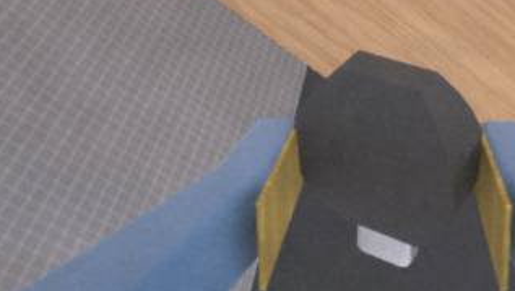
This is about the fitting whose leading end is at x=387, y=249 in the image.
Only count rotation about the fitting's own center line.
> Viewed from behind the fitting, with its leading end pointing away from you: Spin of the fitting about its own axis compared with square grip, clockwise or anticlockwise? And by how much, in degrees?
Clockwise, 27°

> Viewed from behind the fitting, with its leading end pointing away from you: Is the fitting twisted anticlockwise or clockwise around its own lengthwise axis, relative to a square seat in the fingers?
Clockwise

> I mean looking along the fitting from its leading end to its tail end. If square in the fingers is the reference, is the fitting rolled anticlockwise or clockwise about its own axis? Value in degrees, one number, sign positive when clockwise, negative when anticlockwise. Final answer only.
-27
